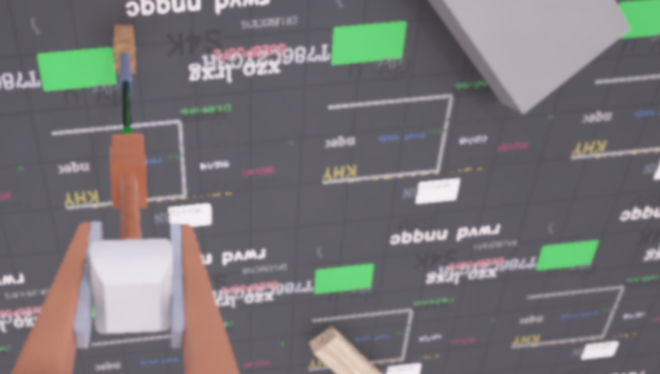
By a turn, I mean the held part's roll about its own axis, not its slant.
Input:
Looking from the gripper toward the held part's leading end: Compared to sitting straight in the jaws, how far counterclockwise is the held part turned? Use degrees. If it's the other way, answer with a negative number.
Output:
0
